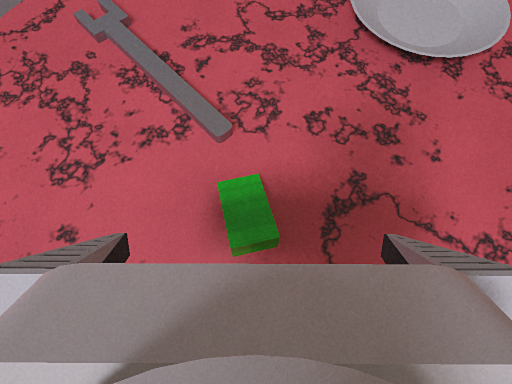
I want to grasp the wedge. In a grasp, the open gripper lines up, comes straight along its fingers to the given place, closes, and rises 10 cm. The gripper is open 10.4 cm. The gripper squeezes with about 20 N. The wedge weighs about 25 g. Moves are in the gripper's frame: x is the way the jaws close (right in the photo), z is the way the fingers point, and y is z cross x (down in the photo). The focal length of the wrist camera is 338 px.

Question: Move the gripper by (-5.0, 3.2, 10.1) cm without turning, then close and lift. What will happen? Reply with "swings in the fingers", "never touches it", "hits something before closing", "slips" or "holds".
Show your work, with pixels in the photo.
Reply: Open fingertips: (114, 213) and (258, 214)
Their height above the table: 1.2 cm
Way in: a finger hits the wedge at (264, 231).
Answer: hits something before closing
